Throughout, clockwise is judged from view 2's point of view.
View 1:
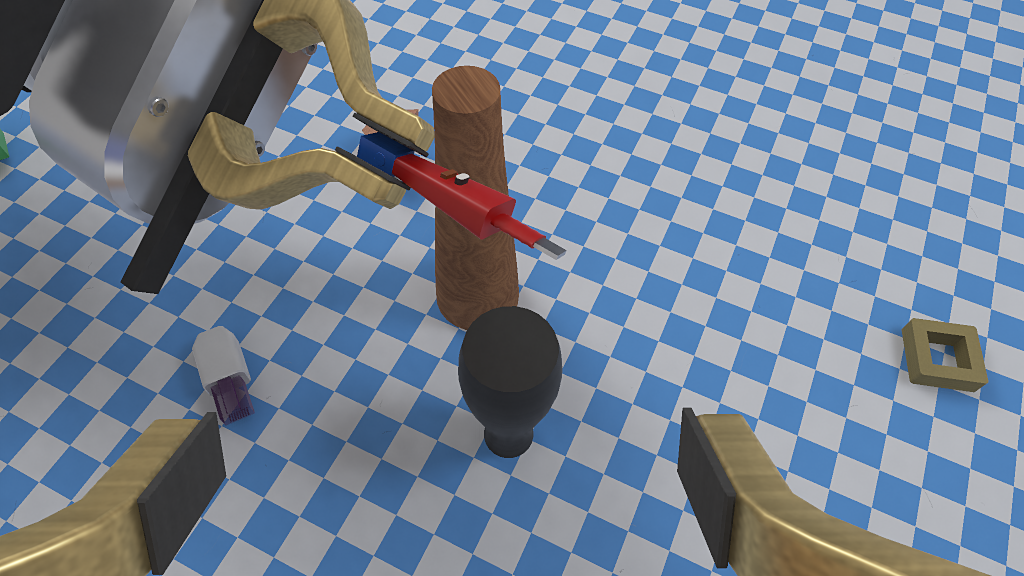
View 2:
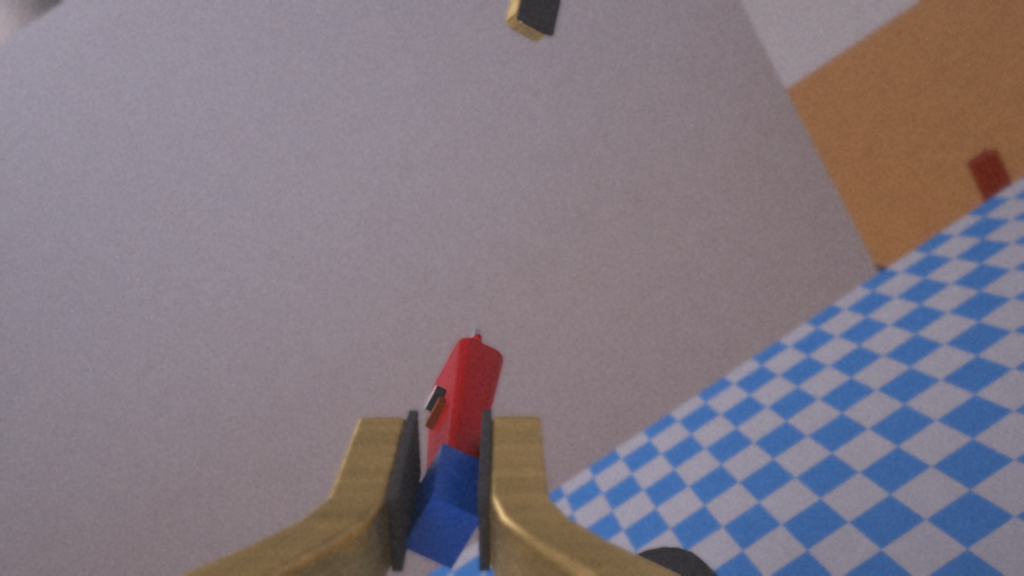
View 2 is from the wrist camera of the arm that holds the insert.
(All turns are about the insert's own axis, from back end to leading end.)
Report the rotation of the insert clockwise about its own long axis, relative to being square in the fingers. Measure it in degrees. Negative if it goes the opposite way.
28.0
